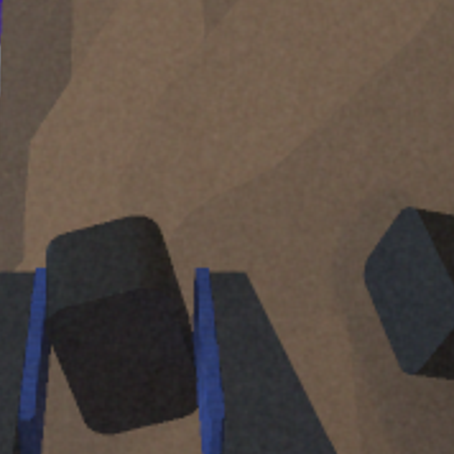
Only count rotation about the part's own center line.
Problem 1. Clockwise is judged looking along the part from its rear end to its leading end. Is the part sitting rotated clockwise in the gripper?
no
